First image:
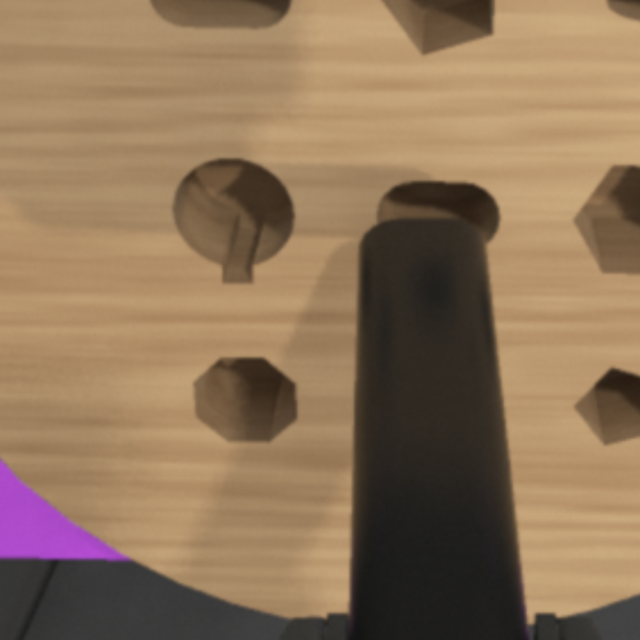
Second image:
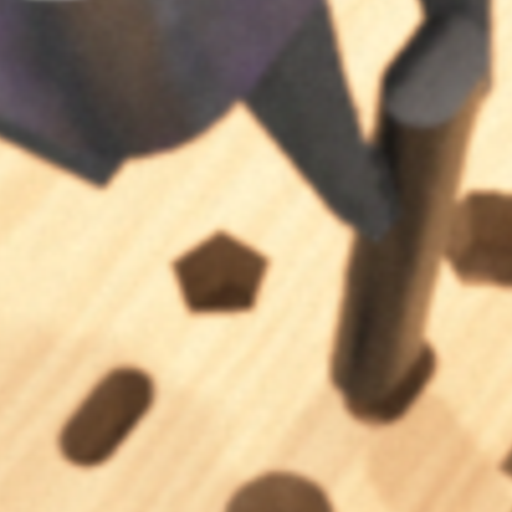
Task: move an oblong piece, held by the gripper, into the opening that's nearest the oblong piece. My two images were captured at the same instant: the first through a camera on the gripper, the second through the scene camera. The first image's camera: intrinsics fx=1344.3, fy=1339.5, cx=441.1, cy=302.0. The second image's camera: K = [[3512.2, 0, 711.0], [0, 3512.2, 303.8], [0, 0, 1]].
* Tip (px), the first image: (422, 252)
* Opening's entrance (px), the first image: (438, 217)
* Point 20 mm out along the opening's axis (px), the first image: (437, 286)
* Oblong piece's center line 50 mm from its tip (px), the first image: (434, 533)
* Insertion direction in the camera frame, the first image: [0.00, -0.49, 0.87]
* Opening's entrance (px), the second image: (389, 377)
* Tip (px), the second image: (375, 352)
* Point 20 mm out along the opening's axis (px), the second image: (383, 318)
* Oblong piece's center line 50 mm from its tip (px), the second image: (406, 204)
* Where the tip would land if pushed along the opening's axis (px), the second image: (379, 386)
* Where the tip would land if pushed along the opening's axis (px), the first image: (423, 214)
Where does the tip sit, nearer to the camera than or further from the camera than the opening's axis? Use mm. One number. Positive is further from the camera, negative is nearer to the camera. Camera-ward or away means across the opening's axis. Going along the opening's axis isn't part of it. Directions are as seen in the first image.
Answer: 0
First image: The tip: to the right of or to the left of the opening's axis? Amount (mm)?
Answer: Left, 2 mm
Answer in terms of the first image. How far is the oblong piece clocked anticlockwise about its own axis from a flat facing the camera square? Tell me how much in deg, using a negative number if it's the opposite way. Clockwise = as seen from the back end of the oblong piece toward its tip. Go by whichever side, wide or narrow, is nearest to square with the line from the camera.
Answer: -2
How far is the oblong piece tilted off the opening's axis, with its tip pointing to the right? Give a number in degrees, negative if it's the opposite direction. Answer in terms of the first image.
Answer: -2
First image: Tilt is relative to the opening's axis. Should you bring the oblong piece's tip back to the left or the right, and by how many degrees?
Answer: The right, 2°
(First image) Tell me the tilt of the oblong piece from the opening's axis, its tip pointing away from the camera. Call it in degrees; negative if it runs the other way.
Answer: -7
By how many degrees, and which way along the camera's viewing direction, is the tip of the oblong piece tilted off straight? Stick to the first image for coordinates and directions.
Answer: 7° toward the camera
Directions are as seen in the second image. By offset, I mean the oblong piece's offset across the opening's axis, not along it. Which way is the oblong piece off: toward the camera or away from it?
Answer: Toward the camera, 1 mm.
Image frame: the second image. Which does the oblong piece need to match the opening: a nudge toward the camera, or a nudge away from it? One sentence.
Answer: It needs a nudge away from the camera.
